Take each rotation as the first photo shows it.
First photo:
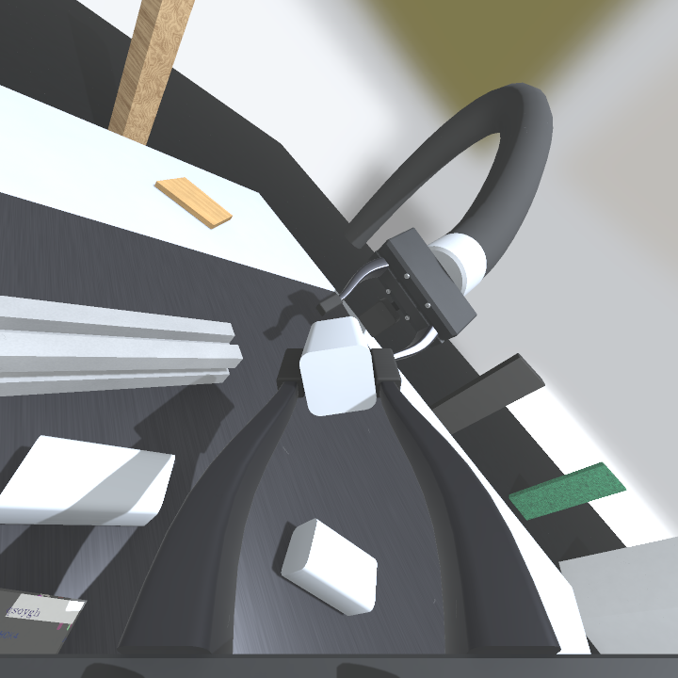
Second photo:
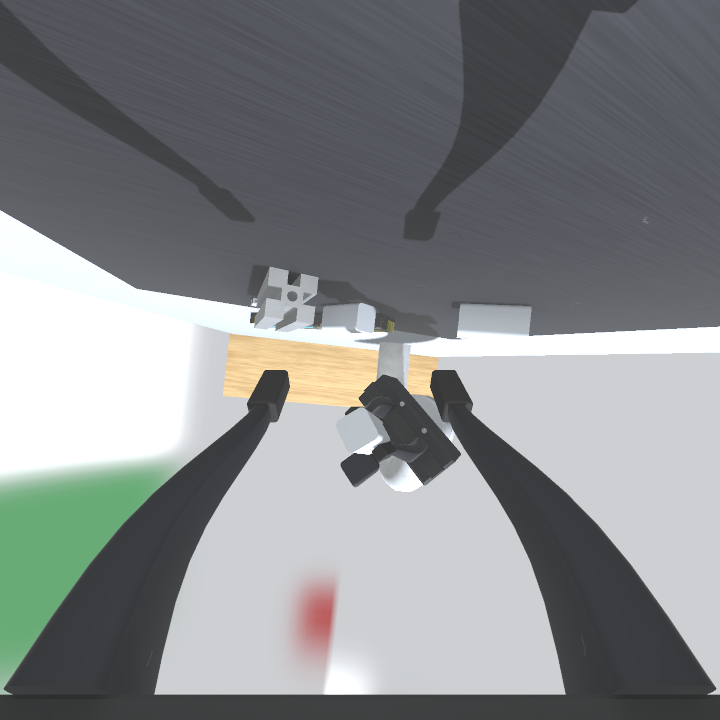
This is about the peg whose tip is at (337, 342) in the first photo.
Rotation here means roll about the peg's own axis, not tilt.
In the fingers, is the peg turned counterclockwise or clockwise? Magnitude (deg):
9 degrees counterclockwise
